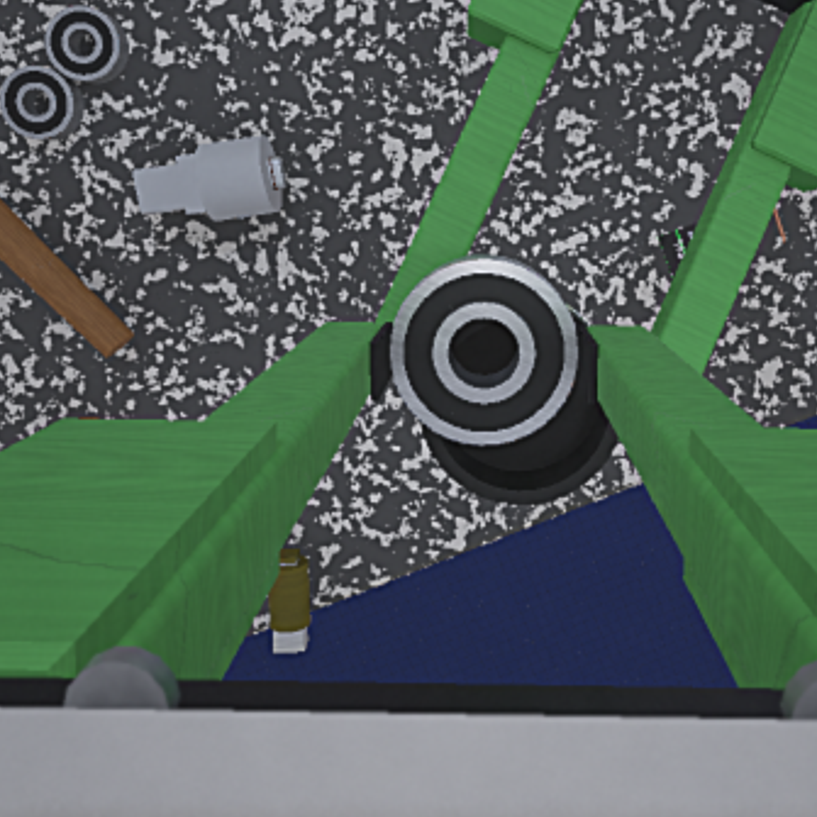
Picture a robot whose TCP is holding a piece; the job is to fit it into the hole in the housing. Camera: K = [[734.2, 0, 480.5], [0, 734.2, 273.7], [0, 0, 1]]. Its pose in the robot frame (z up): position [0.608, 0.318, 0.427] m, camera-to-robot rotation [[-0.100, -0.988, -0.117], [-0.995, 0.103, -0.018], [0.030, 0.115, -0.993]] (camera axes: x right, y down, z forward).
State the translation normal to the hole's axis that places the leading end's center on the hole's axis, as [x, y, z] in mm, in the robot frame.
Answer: [-16.0, -7.2, 0.5]

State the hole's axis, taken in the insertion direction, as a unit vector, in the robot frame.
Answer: [-0.01, -0.04, -1.00]

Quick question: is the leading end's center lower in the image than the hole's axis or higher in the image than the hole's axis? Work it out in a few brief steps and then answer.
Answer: Leading end at x=484, y=342, hole at x=521, y=405
Gap along the axis ≈ 1.0 mm
Pushed straight in, it lands at x=484, y=341
Its miss has a component of 64.2 px toward the top of the picture
Scale that way ≈ 4.23 px/mm
Offset = 64.2 / 4.23 = 15.2 mm
Final answer: Higher

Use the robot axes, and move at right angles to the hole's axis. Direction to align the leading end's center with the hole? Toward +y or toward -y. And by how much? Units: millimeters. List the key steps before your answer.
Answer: Move to the right ≈ 8.7 mm, along [-0.10, -0.99, 0.04]
Move toward the bottom of the picture ≈ 15.2 mm, along [-0.99, 0.10, 0.01]
y: 8.7 × -0.99 + 15.2 × 0.1 = -7.1 mm
Final answer: 7.1 mm -y

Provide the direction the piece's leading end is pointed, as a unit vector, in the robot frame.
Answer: [-0.02, -0.04, -1.00]

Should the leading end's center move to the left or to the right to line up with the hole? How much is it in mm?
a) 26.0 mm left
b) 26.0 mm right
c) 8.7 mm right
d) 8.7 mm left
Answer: c
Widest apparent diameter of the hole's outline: 176 px
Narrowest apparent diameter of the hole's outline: 171 px
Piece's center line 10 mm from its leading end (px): x=484, y=351
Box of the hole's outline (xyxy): [433, 318, 609, 490]
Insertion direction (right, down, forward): [0.01, -0.10, 0.99]
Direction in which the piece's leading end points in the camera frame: [0.01, -0.10, 1.00]
